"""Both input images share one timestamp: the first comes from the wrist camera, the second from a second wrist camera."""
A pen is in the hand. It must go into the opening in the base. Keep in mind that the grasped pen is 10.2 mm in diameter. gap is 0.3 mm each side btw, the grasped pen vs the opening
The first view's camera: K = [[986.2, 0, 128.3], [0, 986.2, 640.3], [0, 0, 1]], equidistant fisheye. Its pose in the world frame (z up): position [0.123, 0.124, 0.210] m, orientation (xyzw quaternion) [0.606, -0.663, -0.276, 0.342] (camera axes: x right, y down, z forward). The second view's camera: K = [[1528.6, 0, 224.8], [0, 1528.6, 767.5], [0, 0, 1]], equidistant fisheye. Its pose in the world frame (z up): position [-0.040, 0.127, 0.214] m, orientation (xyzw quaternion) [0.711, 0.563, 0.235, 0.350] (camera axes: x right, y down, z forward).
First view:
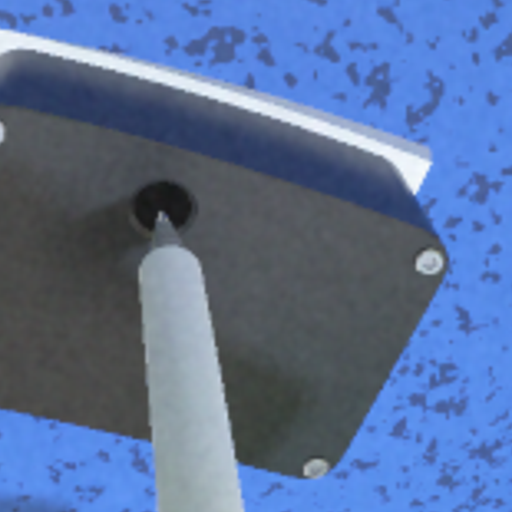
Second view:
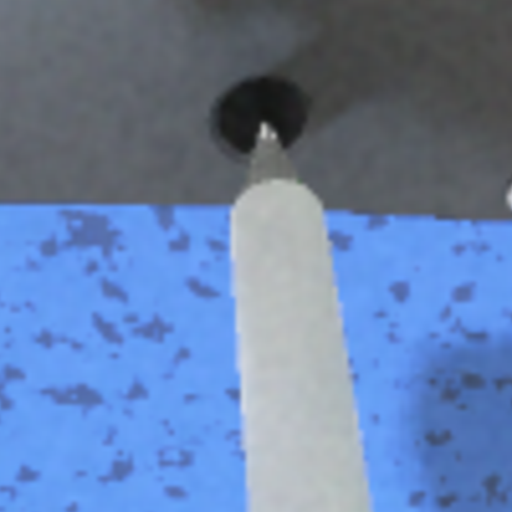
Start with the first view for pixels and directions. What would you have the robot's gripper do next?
It's lined up and straight, so push it straight in.
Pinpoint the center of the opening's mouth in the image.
(162, 210)
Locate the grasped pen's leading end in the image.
(161, 213)
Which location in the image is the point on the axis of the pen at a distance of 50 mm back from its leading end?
(181, 362)
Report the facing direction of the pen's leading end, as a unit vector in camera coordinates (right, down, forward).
[-0.03, -0.77, 0.64]
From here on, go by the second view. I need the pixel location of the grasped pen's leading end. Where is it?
(265, 127)
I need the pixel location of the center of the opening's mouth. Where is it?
(262, 121)
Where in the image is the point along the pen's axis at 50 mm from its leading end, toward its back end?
(293, 362)
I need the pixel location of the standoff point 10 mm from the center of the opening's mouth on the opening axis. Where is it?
(269, 158)
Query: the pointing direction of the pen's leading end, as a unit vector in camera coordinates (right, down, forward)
[-0.03, -0.77, 0.64]
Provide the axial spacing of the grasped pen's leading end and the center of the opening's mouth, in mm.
1.8 mm
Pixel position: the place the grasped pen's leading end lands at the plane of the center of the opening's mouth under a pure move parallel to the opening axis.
(264, 121)
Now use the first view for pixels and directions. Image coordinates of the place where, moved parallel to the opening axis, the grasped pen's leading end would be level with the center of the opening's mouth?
(161, 209)
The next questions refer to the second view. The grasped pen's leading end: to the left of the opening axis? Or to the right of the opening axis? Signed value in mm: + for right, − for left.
0.2
